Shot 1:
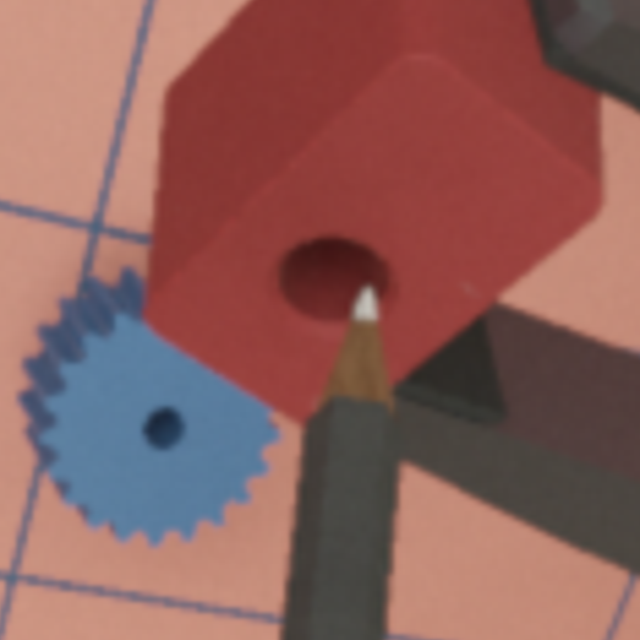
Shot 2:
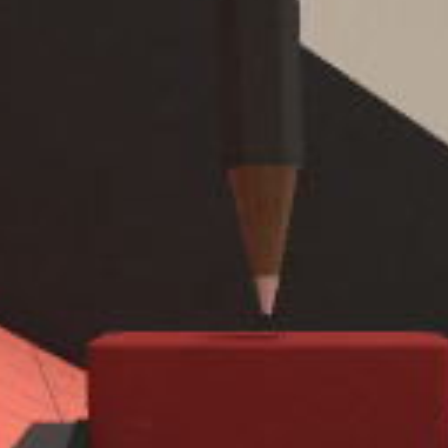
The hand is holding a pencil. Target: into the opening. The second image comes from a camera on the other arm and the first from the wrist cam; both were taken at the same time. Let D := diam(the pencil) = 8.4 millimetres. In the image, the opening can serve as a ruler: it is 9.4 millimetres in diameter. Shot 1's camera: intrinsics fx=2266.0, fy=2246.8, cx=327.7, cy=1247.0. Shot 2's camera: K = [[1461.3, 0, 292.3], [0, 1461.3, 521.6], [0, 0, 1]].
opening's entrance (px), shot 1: (332, 289)
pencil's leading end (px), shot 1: (367, 294)
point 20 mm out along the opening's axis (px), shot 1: (323, 471)
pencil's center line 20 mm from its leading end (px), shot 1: (349, 479)
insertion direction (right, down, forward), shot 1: [0.04, -0.92, 0.39]
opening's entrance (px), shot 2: (234, 337)
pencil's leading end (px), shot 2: (267, 313)
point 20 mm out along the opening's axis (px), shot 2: (233, 143)
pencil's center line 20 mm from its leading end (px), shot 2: (261, 117)
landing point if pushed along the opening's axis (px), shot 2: (267, 338)
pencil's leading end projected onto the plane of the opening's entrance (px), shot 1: (368, 271)
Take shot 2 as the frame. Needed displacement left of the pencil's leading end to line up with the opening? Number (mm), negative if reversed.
3.5
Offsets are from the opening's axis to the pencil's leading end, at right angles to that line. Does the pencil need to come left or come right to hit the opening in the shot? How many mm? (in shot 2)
Left, 3.5 mm
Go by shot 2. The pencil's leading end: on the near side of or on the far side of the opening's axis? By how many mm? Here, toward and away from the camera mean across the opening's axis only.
1.1 mm to the near side
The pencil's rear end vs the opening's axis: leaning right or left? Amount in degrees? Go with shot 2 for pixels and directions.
2 degrees left
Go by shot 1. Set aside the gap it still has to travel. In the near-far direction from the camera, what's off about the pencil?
It's too near the camera.
